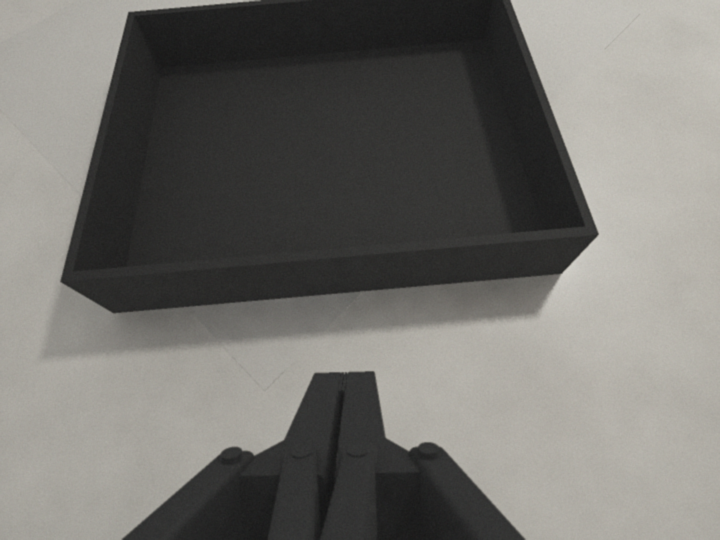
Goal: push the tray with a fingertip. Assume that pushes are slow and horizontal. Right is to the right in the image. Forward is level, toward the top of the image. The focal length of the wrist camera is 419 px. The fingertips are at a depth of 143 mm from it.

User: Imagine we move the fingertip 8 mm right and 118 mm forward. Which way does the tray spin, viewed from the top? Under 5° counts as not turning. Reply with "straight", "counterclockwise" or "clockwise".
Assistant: counterclockwise
